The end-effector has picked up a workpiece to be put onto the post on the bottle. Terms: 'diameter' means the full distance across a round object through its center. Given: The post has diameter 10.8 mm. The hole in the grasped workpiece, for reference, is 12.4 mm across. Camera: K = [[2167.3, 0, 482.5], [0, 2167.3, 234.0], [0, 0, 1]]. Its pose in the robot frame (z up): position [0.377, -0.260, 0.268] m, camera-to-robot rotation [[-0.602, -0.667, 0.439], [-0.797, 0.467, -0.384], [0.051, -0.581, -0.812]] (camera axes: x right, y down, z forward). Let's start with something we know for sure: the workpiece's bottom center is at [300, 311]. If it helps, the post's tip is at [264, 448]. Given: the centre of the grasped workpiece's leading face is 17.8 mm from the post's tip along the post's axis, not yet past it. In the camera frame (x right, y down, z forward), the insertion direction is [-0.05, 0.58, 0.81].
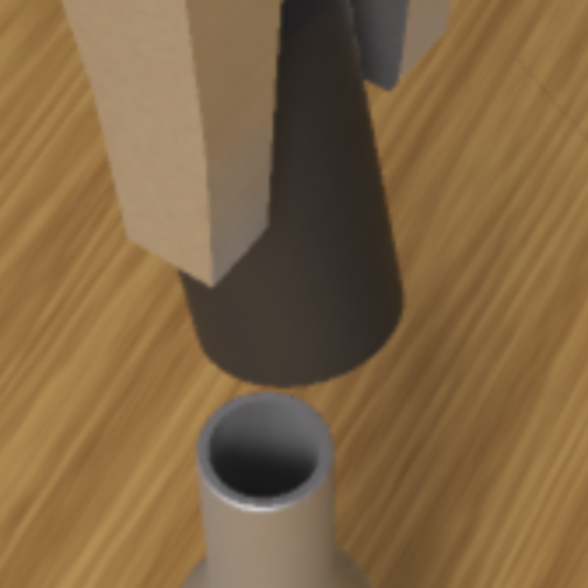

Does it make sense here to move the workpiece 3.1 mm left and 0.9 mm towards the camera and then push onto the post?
No. Swing the workpiece's upper end 8° right and 11° towards the camera, pivoting on its bottom. Then make that move, and push it straight on.
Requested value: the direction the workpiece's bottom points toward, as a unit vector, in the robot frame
[-0.23, -0.02, -0.97]
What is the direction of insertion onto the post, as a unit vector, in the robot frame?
[0.00, 0.00, -1.00]
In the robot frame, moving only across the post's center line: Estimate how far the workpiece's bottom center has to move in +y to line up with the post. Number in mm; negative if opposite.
3.1
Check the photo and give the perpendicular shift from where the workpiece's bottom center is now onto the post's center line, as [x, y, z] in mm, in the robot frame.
[0.9, 3.1, 0.0]
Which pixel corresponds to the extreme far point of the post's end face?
[262, 390]
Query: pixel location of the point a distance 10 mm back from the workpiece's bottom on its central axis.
[276, 211]
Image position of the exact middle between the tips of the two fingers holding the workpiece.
[293, 145]
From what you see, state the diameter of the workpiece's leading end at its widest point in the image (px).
211
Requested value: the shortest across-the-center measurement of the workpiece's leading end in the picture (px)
148
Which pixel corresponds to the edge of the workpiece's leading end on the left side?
[196, 326]
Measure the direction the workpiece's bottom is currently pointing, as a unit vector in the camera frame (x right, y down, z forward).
[0.10, 0.71, 0.69]
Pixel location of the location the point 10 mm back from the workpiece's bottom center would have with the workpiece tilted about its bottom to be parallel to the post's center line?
[297, 230]
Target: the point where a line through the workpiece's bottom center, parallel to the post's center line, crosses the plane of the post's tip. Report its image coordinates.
[304, 436]
